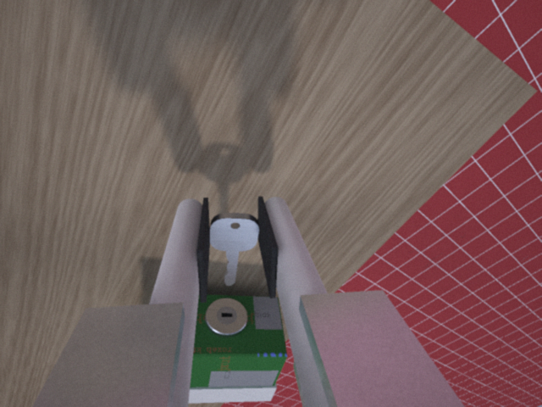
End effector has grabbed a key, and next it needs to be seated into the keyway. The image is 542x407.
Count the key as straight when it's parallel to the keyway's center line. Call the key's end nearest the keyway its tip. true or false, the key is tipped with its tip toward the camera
false
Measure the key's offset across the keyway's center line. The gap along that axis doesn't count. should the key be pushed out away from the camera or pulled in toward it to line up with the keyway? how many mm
pushed out away from the camera, 3.4 mm
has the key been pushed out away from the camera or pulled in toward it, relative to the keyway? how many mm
pulled in toward the camera, 3.4 mm
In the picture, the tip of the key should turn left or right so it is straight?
left
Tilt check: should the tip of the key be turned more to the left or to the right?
left
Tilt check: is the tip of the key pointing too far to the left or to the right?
right
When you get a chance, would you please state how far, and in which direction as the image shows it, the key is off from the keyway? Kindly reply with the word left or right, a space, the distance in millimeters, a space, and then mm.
left 2.3 mm
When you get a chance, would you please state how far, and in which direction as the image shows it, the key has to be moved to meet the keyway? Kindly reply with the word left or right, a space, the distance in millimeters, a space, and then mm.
right 2.3 mm
